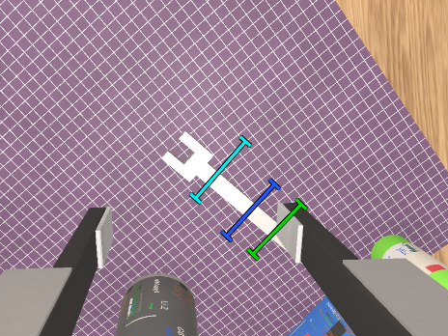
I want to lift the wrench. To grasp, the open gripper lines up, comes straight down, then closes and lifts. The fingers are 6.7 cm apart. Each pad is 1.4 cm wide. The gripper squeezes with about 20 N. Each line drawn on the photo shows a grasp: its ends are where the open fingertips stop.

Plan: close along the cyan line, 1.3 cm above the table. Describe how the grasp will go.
The fingers miss it, and close on air.
